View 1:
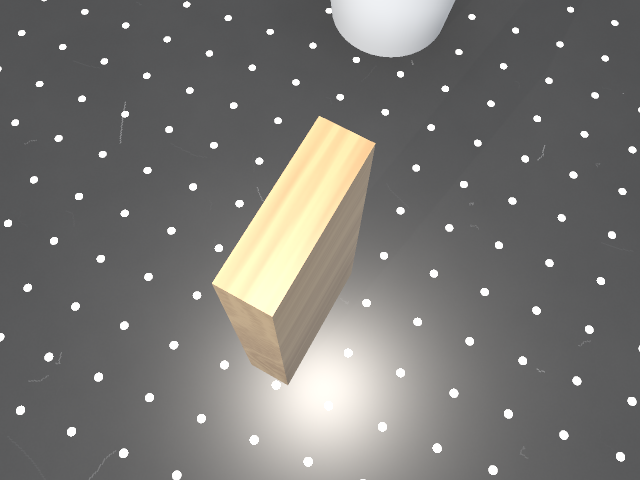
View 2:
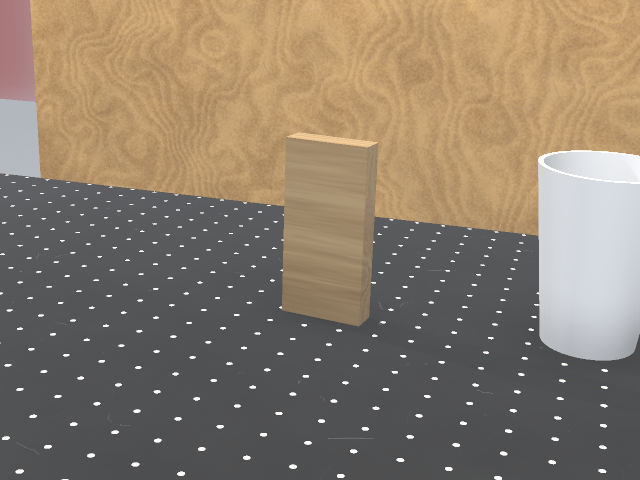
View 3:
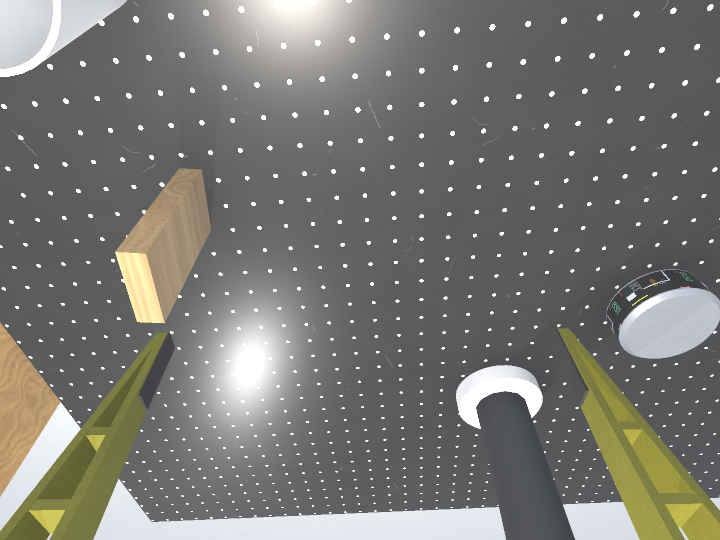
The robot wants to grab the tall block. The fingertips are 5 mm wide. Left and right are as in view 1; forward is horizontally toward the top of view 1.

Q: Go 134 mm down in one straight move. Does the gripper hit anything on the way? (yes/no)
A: no
